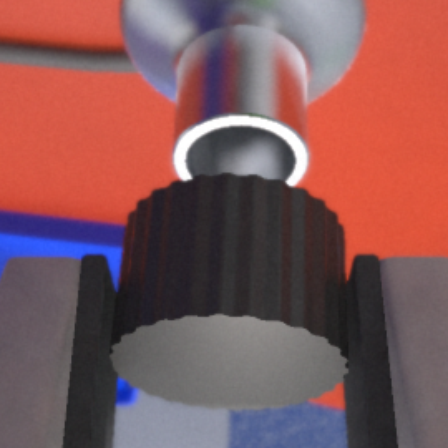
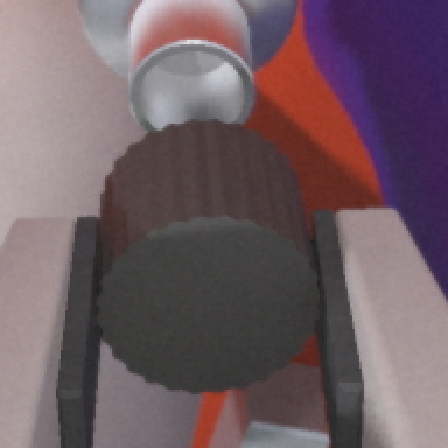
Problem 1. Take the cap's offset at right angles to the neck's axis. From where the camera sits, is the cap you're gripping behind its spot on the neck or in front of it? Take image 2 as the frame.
Behind
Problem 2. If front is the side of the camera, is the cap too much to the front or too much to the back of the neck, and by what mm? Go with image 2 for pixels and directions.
Too much to the back, 3.9 mm.
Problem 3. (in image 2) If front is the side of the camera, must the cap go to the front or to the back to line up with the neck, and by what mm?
To the front, 3.9 mm.
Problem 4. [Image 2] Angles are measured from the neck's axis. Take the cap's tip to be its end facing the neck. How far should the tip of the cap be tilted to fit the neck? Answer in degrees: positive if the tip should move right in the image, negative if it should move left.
+2°
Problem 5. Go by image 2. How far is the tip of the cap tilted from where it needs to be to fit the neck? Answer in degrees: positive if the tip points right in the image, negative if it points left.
-2°
